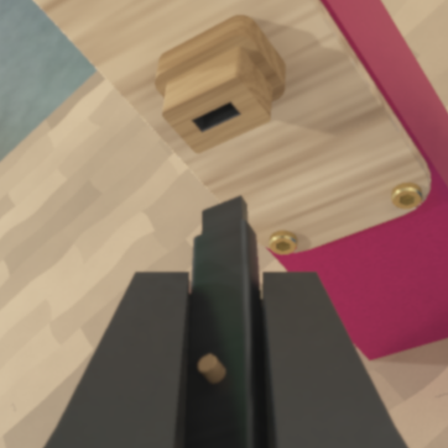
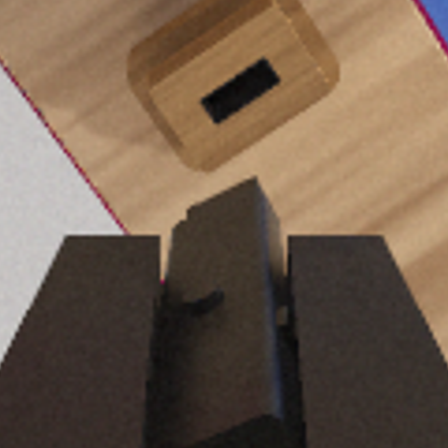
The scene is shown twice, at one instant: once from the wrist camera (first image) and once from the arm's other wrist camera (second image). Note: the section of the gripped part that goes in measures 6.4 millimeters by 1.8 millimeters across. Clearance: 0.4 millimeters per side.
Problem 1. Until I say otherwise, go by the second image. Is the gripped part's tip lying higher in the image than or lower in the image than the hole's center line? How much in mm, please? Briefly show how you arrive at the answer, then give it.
Tip at (226, 200), hole at (240, 91)
Gap along the axis ≈ 23.1 mm
Pushed straight in, it lands at (209, 131)
Its miss has a component of 39.9 px toward the bottom of the picture
Scale that way ≈ 10.16 px/mm
Offset = 39.9 / 10.16 = 3.9 mm
Final answer: lower, 3.9 mm
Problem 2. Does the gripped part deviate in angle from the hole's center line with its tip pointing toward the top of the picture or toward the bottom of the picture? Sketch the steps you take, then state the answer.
Tip at (226, 200)
30 mm back along its center line: (223, 360)
If it were straight, that would be at (258, 329)
The difference has a component of 31.3 px toward the bottom of the picture
At about 13.87 px/mm, that's 31.3 / 13.87 = 2.3 mm
Its back end leans asin(2.3 / 30) = 4° that way, so its tip points toward the top of the picture
Final answer: up
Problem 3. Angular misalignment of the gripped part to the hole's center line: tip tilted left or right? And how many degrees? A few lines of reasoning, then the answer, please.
Tip at (226, 200)
30 mm back along its center line: (223, 360)
If it were straight, that would be at (258, 329)
The difference has a component of 34.9 px left
At about 14.89 px/mm, that's 34.9 / 14.89 = 2.3 mm
Its back end leans asin(2.3 / 30) = 4° that way, so its tip points right
Final answer: right, 4°
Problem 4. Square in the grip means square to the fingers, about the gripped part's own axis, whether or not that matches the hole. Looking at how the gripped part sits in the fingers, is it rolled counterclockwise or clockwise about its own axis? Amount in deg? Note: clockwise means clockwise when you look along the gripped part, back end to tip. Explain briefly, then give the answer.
Across its tip, its midline runs from (192, 216) to (260, 183)
Square in the fingers, that would run from (188, 200) to (264, 200)
So it's rolled about 27° counterclockwise
Final answer: counterclockwise, 27°
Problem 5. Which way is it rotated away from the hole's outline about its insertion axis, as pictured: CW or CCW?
CW
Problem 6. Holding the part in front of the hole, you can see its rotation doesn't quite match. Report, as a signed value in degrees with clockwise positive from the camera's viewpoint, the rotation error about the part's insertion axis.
+6 degrees
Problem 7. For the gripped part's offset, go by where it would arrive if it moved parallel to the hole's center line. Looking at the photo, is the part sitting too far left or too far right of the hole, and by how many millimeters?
Too far left, 3.0 mm
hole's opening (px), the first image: (216, 117)
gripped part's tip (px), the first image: (224, 206)
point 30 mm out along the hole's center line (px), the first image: (199, 260)
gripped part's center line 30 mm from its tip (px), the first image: (226, 374)
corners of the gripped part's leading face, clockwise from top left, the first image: (201, 210), (241, 194), (247, 202), (207, 218)
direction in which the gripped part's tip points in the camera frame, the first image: [-0.01, -0.76, 0.65]
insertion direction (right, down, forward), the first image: [0.07, -0.81, 0.59]
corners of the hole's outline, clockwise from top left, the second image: (201, 101), (264, 58), (279, 81), (216, 123)
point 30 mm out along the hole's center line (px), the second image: (270, 176)
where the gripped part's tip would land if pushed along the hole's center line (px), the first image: (235, 98)
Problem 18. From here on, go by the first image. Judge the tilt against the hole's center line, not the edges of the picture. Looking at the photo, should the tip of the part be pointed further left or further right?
It should be pointed further right.
